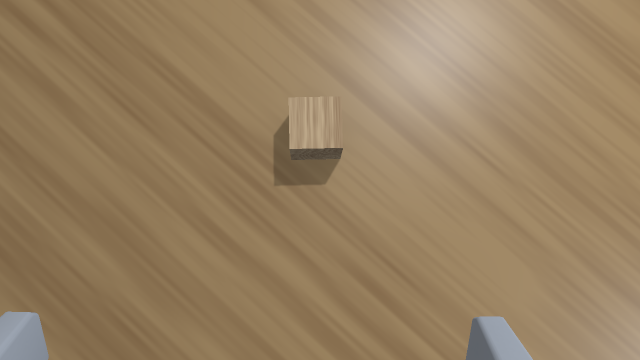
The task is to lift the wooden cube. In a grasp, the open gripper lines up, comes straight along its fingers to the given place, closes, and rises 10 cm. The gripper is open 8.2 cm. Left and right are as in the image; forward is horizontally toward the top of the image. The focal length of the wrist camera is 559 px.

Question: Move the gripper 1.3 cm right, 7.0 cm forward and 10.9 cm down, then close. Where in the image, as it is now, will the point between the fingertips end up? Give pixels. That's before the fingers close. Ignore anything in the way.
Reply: (318, 131)

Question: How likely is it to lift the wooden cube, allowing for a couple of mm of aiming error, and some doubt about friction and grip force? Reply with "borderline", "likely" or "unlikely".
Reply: likely
